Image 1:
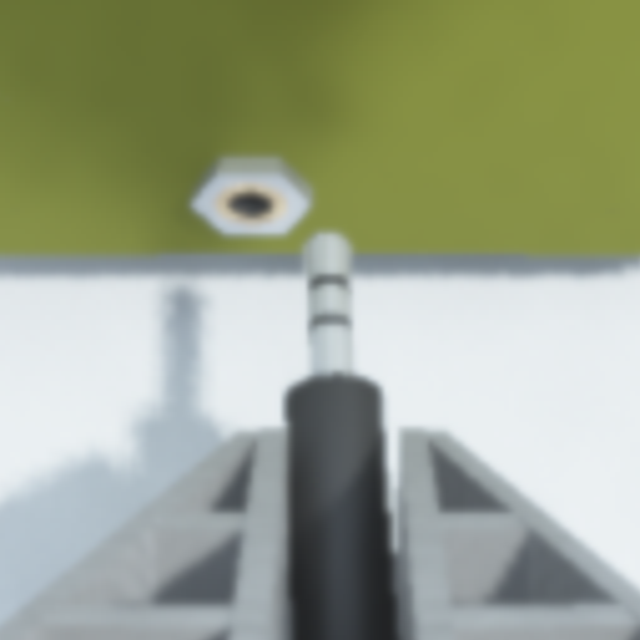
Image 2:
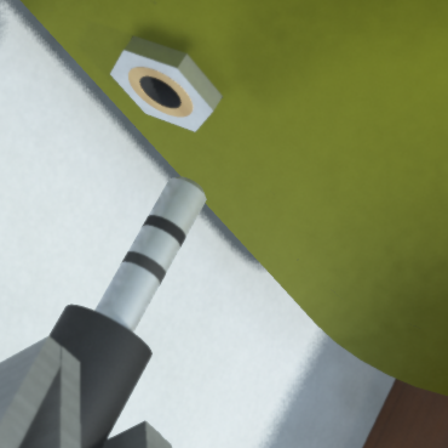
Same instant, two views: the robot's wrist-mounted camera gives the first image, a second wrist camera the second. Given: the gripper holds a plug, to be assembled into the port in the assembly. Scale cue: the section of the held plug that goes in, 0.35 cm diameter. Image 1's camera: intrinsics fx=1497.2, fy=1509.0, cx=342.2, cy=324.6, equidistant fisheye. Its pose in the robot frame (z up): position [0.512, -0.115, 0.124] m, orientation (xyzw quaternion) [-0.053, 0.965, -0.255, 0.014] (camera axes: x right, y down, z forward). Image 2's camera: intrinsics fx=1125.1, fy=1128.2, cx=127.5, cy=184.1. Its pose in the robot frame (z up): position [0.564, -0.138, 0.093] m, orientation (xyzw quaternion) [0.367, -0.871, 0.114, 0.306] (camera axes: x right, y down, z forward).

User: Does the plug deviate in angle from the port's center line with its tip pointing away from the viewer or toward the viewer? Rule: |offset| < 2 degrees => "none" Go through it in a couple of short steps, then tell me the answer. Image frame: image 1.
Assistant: If it were straight, the plug would be seen about 57° from end-on
It's seen about 56° from end-on
Its rear end leans 57 - 56 = 1° toward the viewer, so its tip points away from the viewer
=> none
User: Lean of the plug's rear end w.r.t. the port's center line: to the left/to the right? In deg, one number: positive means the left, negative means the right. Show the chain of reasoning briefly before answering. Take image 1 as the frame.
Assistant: Tip at [326, 241]
30 mm back along its center line: [342, 597]
If it were straight, that would be at [324, 600]
The difference has a component of 17.7 px to the right
At about 14.09 px/mm, that's 17.7 / 14.09 = 1.3 mm
Its rear end leans asin(1.3 / 30) = 2° that way, so its tip points to the left
=> -2
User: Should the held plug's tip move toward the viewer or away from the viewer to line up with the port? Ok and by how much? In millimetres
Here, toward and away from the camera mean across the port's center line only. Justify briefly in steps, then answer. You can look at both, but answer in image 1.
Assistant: Image 1: tip at [326, 241], port at [251, 204]
Image 2: tip at [189, 185], port at [160, 92]
Let g be the gap along the axis, d the offset away from image 1's camera, and s the offset to the right in image 1
s ≈ 6.2 mm
In image 1 it looks 2.7 mm out along the axis: 0.83 g + 0.56 d - 0.02 s = 2.7
In image 2 it looks 6.2 mm across the axis (right is positive): -0.55 d + 0.84 s = 6.2
Solving: g = 4.6 mm, d = -1.8 mm
=> 1.8 mm away
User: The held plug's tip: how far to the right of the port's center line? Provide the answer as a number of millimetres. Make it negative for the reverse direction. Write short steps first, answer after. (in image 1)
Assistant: Tip at [326, 241], port at [251, 204]
Gap along the axis ≈ 4.6 mm
Pushed straight in, it lands at [327, 193]
Its miss has a component of 75.7 px to the right
Scale that way ≈ 12.13 px/mm
Offset = 75.7 / 12.13 = 6.2 mm
=> 6.2
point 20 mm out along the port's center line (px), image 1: [243, 423]
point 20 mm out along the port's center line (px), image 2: [28, 291]
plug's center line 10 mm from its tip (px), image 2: [132, 288]
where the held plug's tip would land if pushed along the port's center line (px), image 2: [217, 142]
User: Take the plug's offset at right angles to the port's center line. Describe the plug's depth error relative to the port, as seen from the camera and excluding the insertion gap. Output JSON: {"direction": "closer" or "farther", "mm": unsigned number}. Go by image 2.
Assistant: {"direction": "farther", "mm": 2.1}
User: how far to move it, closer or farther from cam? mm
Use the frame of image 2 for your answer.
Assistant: closer, 2.1 mm
